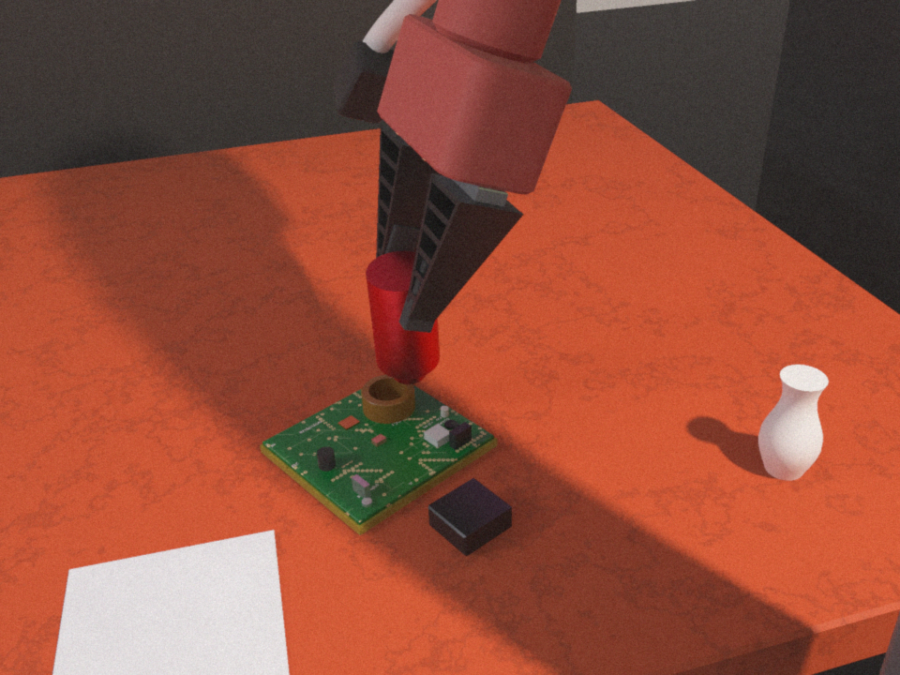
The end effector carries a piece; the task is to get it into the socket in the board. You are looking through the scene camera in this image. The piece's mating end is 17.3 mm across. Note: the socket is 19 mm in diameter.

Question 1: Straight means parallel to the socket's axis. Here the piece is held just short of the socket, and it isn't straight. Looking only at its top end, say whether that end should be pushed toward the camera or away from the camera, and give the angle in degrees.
Away from the camera, 7.1°

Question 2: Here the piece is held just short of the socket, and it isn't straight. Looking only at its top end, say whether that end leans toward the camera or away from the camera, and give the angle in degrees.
Toward the camera, 7.1°

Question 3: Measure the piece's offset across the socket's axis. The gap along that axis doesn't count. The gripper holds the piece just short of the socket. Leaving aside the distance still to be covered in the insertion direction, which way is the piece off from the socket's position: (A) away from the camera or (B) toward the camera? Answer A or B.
A

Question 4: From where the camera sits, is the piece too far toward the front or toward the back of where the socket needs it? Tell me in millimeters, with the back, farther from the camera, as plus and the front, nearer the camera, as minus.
+3 mm

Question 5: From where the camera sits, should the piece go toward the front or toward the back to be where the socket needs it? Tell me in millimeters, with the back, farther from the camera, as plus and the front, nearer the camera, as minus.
-3 mm

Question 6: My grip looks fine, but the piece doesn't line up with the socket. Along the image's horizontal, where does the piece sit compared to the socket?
To the right of it.

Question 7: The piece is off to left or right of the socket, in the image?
Right

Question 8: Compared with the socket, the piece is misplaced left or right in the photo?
Right
